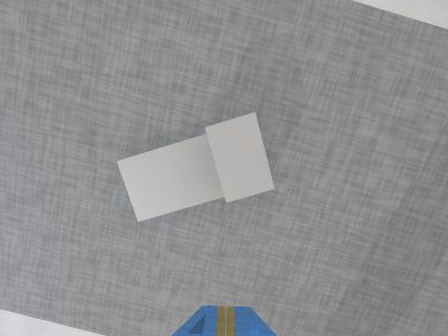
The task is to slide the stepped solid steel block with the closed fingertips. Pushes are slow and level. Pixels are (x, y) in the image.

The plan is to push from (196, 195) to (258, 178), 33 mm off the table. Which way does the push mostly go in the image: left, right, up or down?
right

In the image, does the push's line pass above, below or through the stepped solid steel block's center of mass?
Below it

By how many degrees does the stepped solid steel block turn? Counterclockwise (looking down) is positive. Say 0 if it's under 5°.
42
